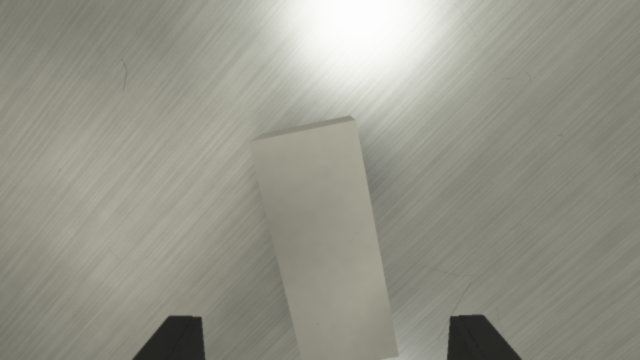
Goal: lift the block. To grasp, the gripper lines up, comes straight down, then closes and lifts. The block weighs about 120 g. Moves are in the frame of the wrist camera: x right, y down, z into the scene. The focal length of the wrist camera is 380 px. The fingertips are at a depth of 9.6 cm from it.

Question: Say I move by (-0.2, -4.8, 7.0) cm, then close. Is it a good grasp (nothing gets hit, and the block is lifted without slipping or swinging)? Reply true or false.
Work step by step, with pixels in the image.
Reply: Open fingertips: (249, 169) and (389, 168)
Their height above the table: 0.9 cm
Way in: clear.
The fingers overlap it by 2.4 cm from their tips.
Width at the pads: 4.3 cm
Once gripped, the pads press on it about 10° from head-on.
Weight: about 120 g
Center of mass: (328, 240), 3.1 cm horizontally from the middle of where it's gripped
The pads can hold that.
Answer: true
